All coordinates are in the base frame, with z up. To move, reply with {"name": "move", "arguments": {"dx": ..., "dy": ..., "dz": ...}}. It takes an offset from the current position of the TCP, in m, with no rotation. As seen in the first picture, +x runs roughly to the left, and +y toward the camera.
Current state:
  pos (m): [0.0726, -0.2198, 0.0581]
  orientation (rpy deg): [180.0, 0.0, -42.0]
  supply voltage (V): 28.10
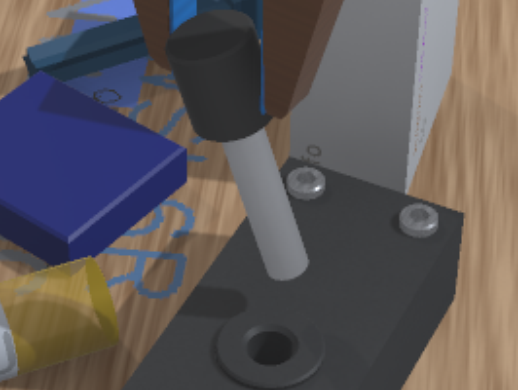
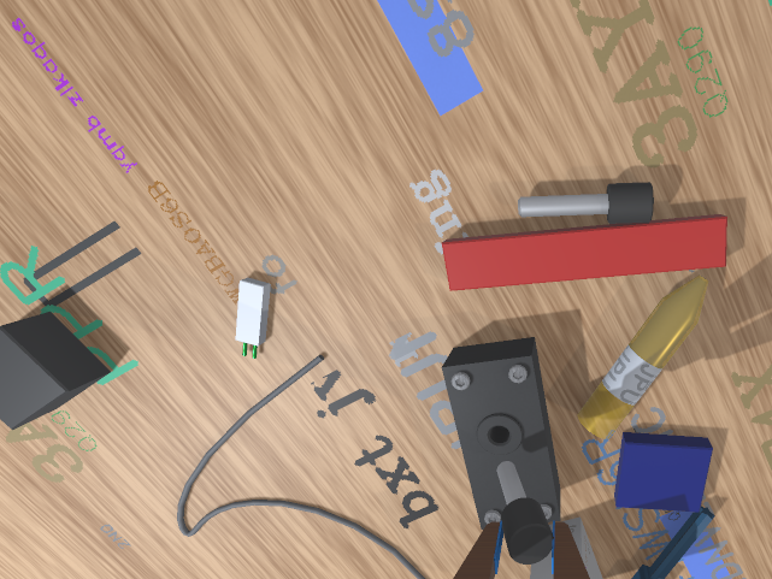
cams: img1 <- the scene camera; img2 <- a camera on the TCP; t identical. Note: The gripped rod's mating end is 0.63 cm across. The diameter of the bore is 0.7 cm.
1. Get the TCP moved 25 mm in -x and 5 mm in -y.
{"name": "move", "arguments": {"dx": -0.0250, "dy": -0.0050, "dz": 0.0000}}
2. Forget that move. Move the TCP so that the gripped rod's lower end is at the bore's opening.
{"name": "move", "arguments": {"dx": 0.0040, "dy": 0.0082, "dz": -0.0066}}
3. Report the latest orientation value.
[180.0, 0.0, -42.0]
